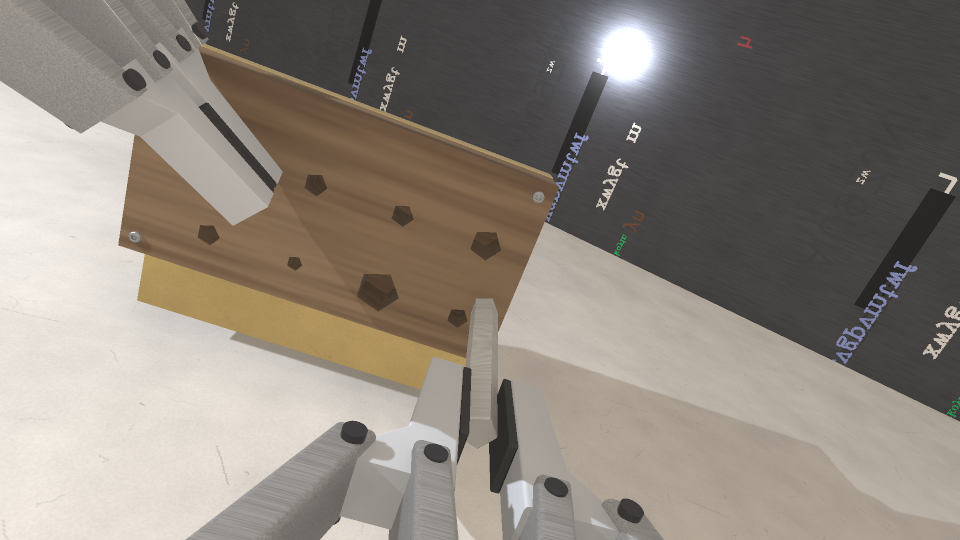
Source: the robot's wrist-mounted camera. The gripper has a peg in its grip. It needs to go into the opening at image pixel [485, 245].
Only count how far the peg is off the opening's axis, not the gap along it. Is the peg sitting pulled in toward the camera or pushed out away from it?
Pushed out away from the camera, 21.2 mm.
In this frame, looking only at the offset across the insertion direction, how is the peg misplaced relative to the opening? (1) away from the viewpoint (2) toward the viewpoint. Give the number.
1
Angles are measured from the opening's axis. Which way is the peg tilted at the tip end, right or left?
Right
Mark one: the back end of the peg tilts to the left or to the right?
left
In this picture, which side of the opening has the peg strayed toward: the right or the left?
It has strayed toward the left.
